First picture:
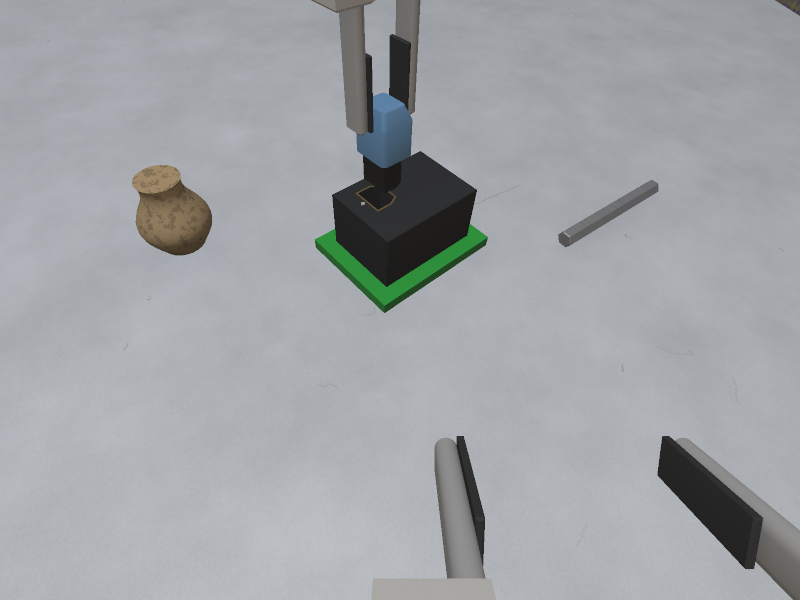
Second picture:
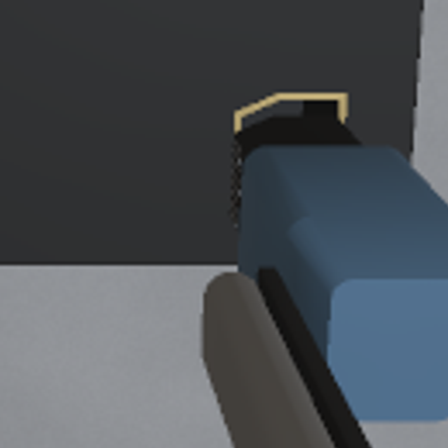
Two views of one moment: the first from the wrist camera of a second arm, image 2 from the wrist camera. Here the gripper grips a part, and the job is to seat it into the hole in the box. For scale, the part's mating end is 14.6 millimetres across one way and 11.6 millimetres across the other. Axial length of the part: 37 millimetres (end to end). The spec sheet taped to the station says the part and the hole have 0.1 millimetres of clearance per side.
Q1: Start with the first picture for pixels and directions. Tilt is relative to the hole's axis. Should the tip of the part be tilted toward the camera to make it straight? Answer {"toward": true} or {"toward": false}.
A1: {"toward": false}
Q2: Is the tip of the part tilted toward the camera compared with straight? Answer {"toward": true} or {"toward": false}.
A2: {"toward": true}
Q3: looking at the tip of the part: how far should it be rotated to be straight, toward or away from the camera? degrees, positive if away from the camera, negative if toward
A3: +2°
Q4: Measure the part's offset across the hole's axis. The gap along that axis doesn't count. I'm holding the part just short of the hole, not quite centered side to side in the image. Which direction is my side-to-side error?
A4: Rightward.
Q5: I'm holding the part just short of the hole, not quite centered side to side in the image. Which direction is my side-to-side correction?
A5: Leftward.
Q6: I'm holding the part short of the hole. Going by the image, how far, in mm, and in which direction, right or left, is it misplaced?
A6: 2.8 mm, right
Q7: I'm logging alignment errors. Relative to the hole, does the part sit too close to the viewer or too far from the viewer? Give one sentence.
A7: It sits too far from the viewer.
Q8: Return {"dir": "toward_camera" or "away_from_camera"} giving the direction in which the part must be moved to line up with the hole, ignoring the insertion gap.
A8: {"dir": "toward_camera"}
